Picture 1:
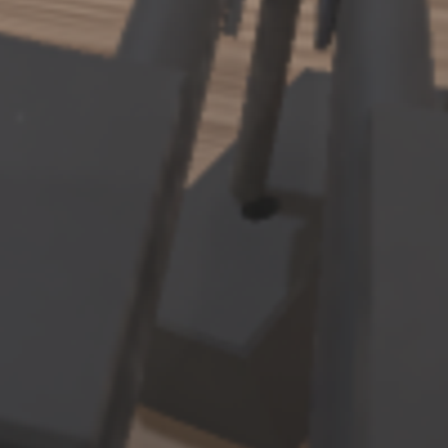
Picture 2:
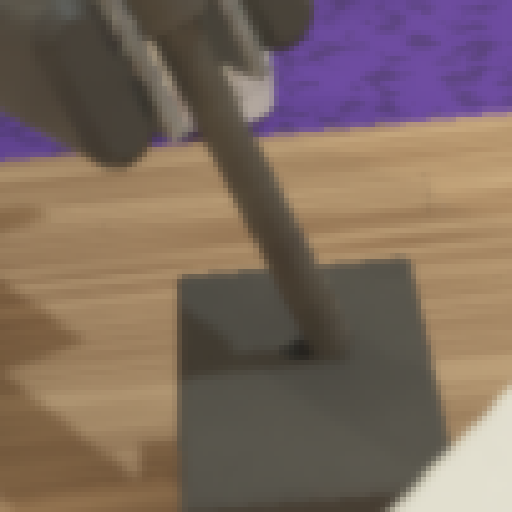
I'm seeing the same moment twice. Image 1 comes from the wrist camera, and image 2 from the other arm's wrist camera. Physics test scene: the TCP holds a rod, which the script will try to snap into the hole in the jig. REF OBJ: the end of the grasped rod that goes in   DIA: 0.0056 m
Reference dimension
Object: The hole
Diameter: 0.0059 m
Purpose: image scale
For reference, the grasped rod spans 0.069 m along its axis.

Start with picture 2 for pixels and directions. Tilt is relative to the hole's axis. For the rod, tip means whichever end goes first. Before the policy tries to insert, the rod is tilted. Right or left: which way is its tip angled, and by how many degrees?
Right, 19 degrees

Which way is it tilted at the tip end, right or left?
right

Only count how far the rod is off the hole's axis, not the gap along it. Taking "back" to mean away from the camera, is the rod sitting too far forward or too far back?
too far forward

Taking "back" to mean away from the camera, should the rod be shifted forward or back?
back

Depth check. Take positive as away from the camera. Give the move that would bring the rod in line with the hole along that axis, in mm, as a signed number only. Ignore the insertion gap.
+2.0

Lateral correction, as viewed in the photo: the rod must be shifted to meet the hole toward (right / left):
Left

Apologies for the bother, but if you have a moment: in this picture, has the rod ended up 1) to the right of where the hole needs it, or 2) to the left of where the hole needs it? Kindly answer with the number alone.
1

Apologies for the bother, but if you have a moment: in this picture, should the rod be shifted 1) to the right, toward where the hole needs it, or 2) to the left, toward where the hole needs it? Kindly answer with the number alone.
2

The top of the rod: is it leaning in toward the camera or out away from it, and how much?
In toward the camera, 10 degrees
